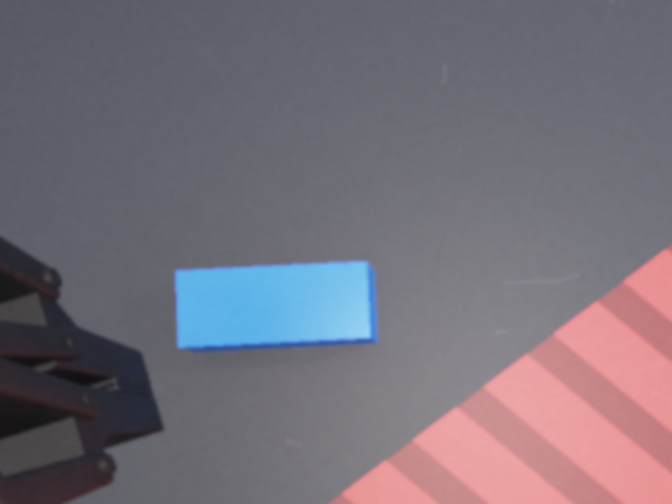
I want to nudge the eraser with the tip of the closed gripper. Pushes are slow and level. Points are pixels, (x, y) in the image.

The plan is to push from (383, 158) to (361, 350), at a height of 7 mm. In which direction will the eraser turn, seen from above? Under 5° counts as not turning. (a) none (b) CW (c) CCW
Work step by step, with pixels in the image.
In the image, it goes mostly down.
The center of mass is at (279, 308).
The push's line passes right of the center of mass.
Pushing down, right of the center of mass, turns it clockwise.
Answer: b
